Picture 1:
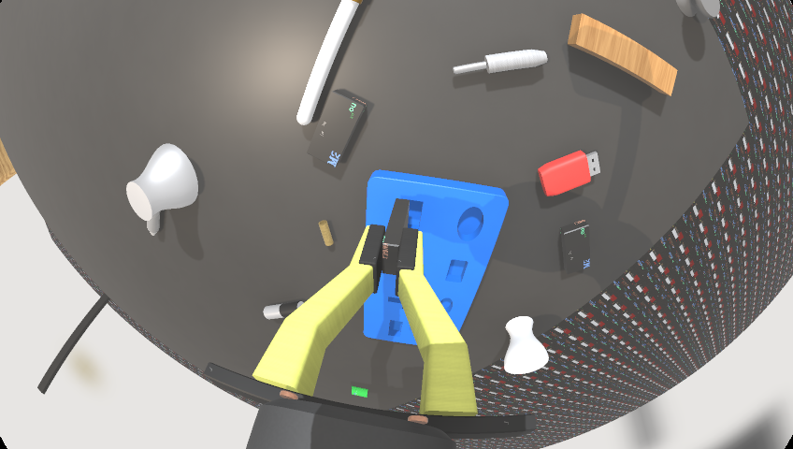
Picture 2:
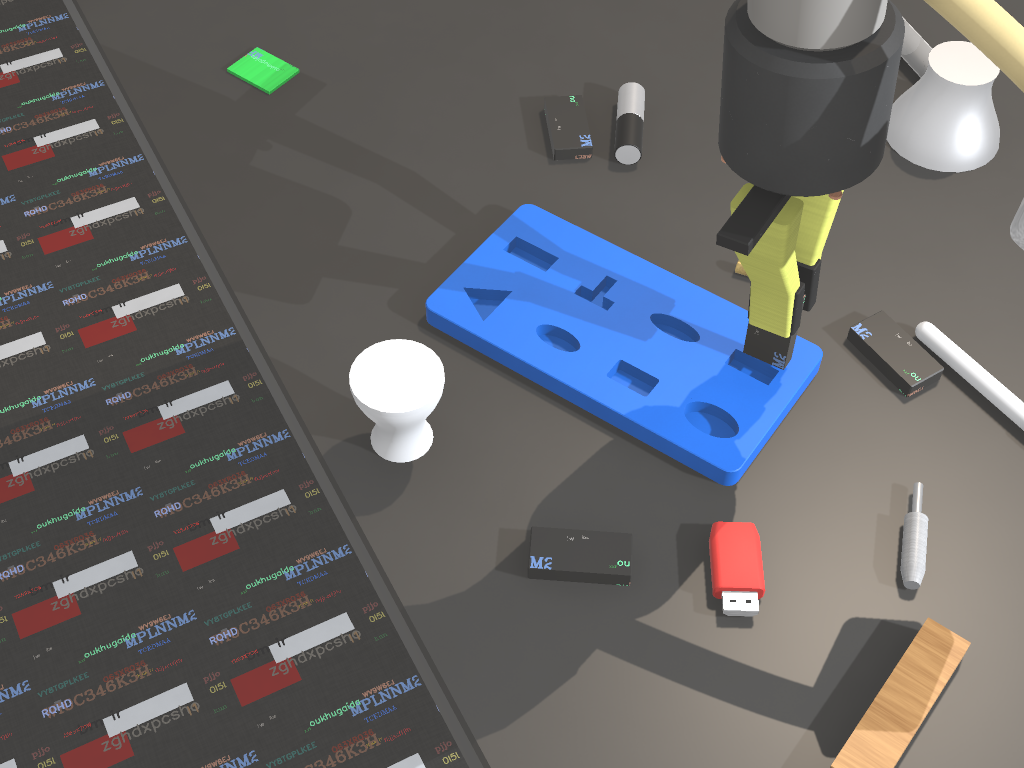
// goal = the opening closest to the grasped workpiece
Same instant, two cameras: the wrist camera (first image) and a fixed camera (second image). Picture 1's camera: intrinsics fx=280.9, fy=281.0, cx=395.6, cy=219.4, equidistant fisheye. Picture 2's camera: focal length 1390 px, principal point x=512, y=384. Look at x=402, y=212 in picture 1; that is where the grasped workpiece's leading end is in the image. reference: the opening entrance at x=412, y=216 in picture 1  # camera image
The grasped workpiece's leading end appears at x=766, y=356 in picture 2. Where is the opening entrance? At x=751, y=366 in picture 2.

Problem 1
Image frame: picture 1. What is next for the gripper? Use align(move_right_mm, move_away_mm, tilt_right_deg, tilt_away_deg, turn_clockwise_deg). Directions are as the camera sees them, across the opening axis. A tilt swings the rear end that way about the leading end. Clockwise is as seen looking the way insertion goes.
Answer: align(6.5, 3.3, 1, -2, 3)
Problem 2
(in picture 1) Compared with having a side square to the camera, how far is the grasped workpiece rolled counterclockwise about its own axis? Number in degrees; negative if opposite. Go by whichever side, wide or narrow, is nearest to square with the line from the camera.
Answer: 9
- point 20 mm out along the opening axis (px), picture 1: x=409, y=235
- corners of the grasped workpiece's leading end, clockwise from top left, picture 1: x=396, y=198, x=408, y=200, x=406, y=226, x=395, y=224
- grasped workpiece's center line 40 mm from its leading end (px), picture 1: x=390, y=257
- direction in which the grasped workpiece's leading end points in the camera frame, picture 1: [0.16, -0.56, 0.81]
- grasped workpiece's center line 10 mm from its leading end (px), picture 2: x=770, y=341
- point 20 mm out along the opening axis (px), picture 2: x=758, y=337
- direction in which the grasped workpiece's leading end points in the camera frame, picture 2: [0.00, 0.66, 0.76]
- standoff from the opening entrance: 3.5 mm
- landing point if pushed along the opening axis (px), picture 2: x=765, y=361
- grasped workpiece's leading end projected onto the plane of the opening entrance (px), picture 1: x=402, y=209
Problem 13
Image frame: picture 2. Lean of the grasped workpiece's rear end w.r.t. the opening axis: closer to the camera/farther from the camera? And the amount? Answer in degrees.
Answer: farther, 2°
